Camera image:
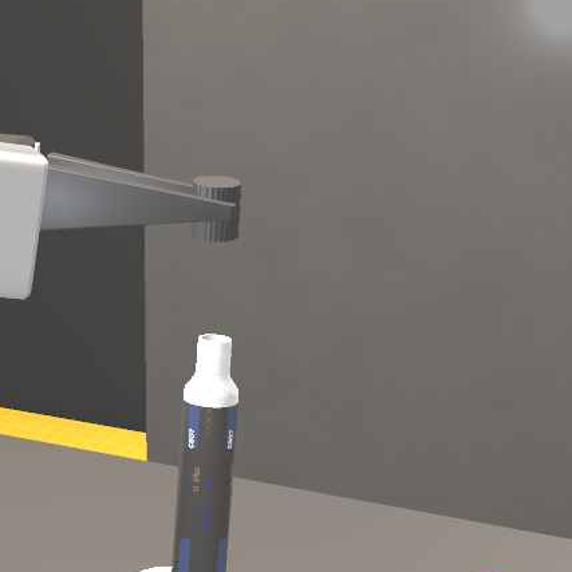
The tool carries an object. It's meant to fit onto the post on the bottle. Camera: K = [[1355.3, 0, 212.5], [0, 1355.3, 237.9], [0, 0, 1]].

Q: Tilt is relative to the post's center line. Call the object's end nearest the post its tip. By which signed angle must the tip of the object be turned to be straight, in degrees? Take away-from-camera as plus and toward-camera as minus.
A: -7.0°

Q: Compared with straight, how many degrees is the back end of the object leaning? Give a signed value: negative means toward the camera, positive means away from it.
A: -7.0°

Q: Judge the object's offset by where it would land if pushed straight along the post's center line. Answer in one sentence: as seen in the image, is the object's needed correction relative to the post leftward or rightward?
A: Its needed correction is rightward.

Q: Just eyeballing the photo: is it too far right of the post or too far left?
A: It's too far left.
